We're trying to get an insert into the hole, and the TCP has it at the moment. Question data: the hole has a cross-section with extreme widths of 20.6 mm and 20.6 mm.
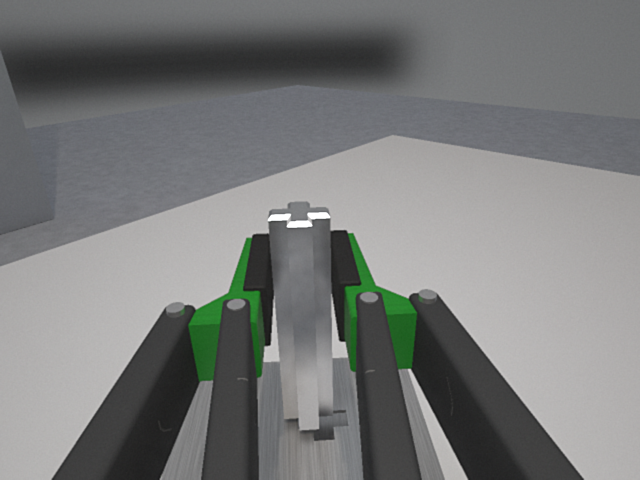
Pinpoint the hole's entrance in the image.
[322, 419]
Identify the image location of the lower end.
[308, 412]
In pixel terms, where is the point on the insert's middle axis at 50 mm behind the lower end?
[303, 313]
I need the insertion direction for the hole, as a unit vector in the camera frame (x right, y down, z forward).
[0.02, 0.89, 0.45]
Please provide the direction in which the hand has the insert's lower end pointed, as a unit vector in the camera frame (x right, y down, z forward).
[0.02, 0.90, 0.43]
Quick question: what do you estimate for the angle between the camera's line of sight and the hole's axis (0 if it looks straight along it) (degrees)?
41°
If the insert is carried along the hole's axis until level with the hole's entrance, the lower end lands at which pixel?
[308, 415]
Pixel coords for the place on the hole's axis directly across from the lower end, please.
[322, 415]
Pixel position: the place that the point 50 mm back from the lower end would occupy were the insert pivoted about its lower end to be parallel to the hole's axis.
[304, 314]
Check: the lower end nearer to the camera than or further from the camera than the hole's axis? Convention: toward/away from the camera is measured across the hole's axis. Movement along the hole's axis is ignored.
further
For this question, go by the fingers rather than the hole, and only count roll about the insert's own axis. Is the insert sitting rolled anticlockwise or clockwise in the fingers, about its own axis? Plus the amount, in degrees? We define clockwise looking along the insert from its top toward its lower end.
0°
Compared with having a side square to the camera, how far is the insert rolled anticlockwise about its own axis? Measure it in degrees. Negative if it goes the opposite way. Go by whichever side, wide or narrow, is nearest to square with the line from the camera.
0
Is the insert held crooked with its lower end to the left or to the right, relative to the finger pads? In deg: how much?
0°
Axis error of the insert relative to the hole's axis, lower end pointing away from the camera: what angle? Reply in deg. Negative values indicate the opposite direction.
-1
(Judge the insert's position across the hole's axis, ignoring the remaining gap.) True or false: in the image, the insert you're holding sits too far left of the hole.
True
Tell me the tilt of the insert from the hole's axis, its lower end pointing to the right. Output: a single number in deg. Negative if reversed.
0
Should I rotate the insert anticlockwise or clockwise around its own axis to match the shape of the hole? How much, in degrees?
0°
